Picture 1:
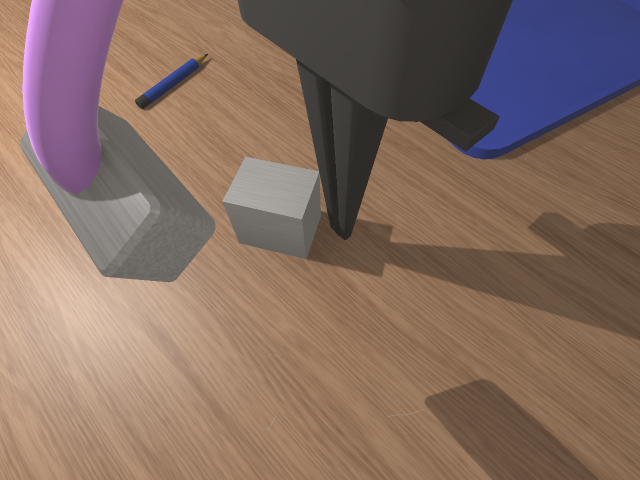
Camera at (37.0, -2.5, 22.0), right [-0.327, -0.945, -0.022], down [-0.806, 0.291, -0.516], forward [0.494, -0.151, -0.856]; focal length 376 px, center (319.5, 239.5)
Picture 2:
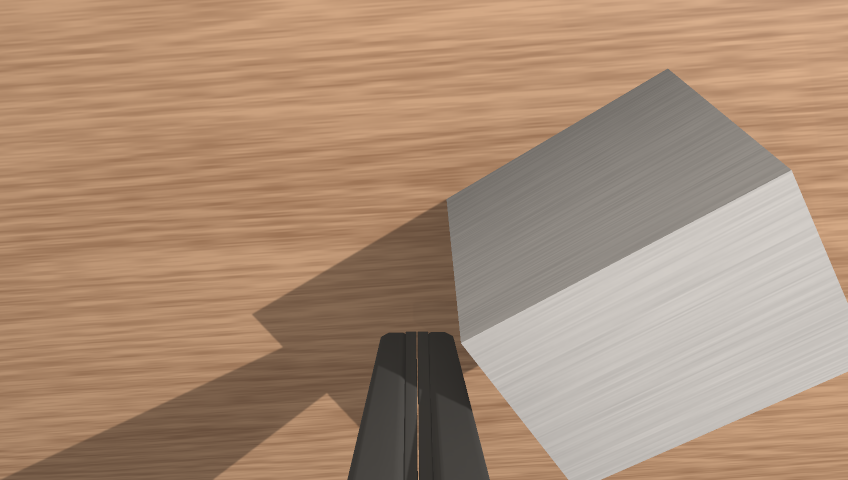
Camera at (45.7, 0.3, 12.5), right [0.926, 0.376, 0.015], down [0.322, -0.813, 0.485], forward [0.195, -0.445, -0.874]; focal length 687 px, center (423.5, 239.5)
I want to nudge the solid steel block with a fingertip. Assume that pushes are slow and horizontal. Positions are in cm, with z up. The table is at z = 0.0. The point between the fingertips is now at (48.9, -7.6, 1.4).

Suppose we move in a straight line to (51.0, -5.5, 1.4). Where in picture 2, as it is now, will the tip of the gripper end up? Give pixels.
(556, 293)

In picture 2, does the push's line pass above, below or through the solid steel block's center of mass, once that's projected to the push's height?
Below it

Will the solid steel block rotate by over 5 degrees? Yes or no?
Yes
